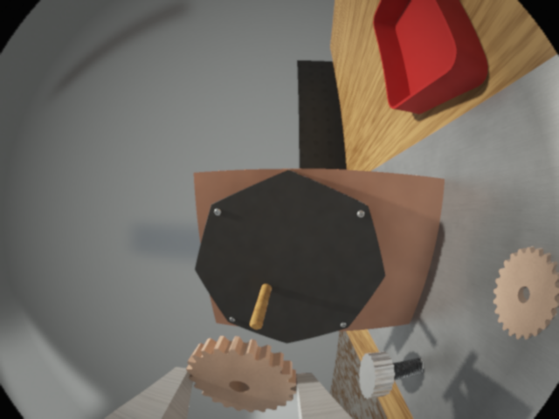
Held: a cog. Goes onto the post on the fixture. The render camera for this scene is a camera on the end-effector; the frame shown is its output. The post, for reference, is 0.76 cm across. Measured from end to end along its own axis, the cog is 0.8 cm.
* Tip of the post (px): (255, 326)
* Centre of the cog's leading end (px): (242, 374)
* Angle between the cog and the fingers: 10 degrees
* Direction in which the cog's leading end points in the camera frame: [0.05, -0.11, 0.99]
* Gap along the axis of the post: 37 mm
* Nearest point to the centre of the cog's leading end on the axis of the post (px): (240, 376)
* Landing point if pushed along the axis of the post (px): (257, 323)
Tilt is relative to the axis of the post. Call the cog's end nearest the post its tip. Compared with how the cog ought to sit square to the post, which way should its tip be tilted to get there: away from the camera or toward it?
Toward it
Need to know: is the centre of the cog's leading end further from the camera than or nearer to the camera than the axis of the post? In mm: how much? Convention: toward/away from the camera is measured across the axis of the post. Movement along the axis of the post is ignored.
Nearer, 3 mm
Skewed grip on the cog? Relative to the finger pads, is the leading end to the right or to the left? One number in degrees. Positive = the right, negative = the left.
4
